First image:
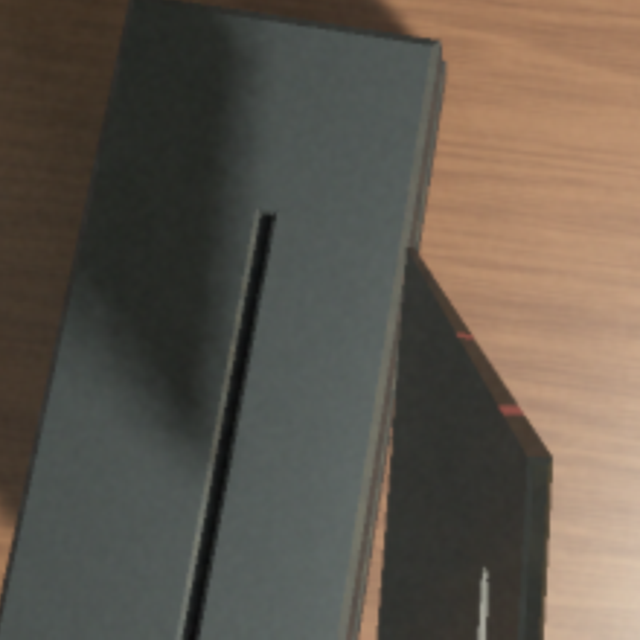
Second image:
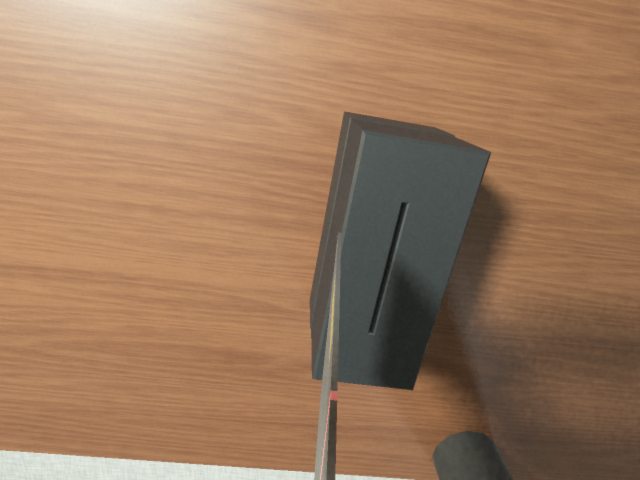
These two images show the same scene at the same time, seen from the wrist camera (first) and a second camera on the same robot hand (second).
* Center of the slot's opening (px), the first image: (226, 427)
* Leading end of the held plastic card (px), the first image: (390, 517)
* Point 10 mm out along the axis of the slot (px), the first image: (210, 445)
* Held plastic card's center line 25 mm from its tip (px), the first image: (400, 613)
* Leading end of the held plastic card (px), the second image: (330, 318)
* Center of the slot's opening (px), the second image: (387, 273)
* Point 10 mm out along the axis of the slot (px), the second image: (392, 286)
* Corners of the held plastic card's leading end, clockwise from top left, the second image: (337, 236), (340, 237), (324, 387), (321, 387)
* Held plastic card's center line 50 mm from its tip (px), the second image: (320, 476)
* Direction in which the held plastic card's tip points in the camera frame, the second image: [0.06, -0.36, 0.93]
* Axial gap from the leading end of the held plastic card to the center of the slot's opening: 3.27 cm
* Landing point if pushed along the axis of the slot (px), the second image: (325, 267)
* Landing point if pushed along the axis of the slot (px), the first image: (403, 443)

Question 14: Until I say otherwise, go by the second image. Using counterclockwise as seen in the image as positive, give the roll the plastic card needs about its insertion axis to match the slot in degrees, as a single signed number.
-4.8

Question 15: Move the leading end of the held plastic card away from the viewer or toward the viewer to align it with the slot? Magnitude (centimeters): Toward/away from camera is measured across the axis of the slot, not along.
Away, 0.83 cm

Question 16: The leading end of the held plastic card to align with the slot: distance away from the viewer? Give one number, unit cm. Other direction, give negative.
0.83

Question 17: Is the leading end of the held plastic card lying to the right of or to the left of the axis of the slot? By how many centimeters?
Left, 2.17 cm

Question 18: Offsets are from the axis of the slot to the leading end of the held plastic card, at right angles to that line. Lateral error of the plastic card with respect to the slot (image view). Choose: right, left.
Left

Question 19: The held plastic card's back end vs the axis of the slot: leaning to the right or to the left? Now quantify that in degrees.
Left, 4.6 degrees

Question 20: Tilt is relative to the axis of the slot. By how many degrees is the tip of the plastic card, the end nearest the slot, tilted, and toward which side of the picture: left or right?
4.6° to the right

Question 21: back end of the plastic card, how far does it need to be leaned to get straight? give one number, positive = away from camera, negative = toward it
+2.4°

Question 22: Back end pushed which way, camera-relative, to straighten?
Away from the camera.

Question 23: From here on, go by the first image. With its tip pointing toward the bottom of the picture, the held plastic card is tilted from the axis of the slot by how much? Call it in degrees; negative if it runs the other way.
-1.0
